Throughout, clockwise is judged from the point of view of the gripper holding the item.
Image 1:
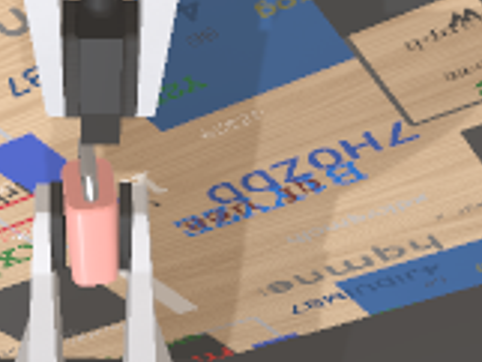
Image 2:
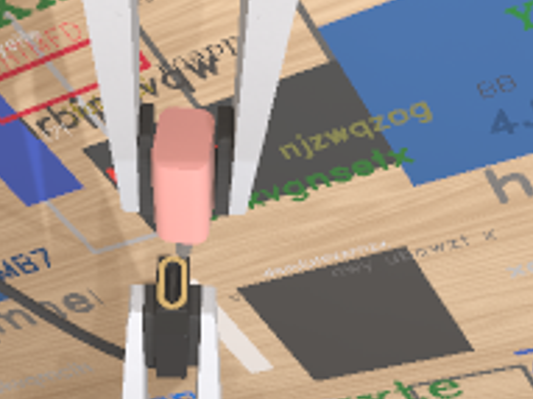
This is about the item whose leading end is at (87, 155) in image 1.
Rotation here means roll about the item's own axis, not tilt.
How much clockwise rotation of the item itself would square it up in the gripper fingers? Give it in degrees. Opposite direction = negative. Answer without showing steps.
-7
